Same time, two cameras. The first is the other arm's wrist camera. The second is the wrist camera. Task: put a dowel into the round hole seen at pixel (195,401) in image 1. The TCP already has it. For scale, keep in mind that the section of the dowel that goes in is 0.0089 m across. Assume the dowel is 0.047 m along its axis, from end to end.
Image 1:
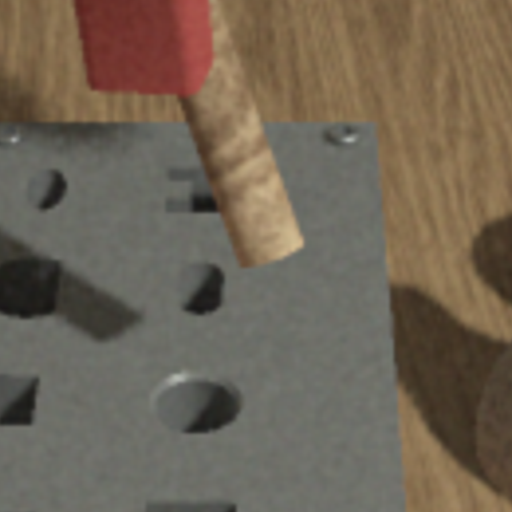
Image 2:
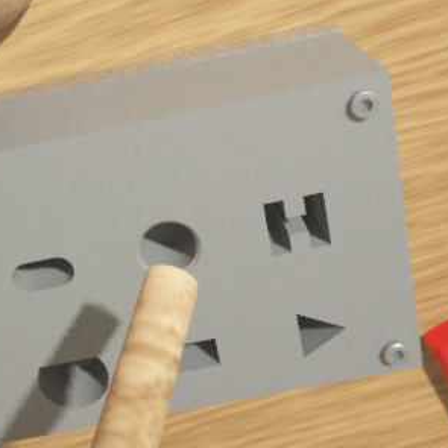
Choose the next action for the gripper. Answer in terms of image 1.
Swing the dowel's back end 20 degrees right and 25 degrees to the near side, pivoting on its tip. Shift the dowel 10.2 mm left. Then guide it straight in.
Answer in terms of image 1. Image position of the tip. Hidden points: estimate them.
(271, 254)
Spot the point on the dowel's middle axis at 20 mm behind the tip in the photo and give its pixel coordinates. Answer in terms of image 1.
(219, 109)
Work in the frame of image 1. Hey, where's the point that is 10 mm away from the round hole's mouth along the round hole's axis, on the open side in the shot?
(194, 347)
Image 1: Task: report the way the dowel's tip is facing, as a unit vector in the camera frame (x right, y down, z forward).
[0.36, 0.89, 0.28]
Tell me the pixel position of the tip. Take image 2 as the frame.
(171, 281)
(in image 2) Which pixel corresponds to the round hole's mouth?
(168, 250)
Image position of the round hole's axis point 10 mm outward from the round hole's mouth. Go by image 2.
(172, 277)
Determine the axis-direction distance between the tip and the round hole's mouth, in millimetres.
26.5 mm
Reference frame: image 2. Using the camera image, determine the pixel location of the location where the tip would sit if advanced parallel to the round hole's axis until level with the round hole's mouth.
(161, 205)
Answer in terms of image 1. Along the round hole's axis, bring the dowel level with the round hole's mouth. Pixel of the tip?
(267, 405)
